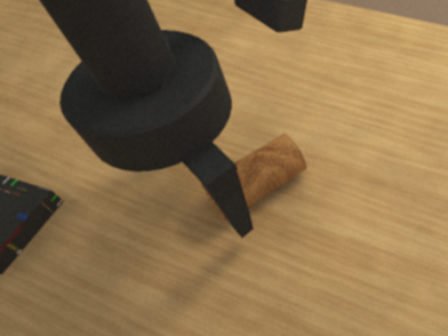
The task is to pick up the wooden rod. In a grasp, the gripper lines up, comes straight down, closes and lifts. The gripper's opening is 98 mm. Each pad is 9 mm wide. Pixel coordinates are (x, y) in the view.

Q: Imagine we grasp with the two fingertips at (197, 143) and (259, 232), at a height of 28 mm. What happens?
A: It slips out of the fingers as they lift.
